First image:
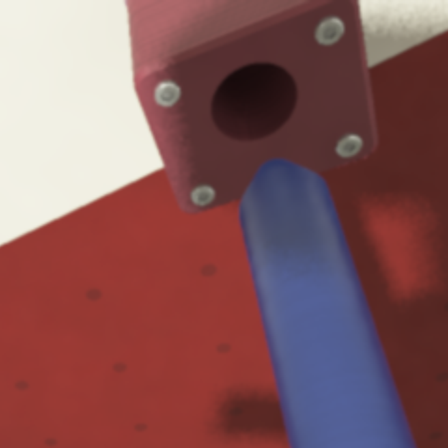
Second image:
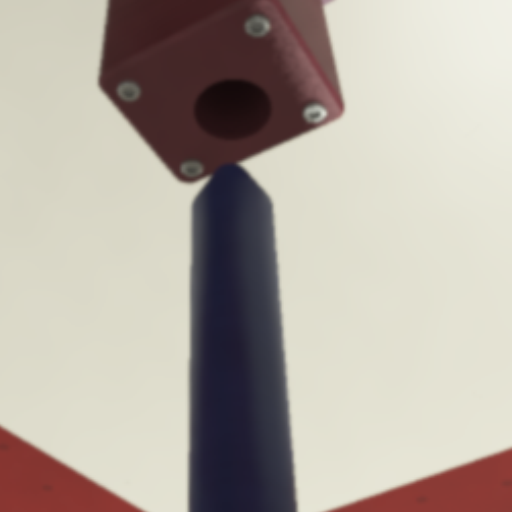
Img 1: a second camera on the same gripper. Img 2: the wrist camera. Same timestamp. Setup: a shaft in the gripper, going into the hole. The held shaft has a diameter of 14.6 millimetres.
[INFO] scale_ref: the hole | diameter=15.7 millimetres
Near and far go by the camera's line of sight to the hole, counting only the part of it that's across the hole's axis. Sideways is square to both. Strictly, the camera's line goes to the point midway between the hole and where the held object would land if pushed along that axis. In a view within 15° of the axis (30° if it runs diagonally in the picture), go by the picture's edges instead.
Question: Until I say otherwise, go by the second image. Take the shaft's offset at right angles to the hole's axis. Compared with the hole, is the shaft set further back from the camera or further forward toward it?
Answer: Further forward
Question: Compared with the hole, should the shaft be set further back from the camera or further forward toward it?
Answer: Further back
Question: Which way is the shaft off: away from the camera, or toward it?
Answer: toward
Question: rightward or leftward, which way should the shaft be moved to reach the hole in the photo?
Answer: rightward
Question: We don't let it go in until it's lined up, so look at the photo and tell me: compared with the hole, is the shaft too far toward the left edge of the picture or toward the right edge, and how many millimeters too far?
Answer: Toward the left edge, 1.1 mm
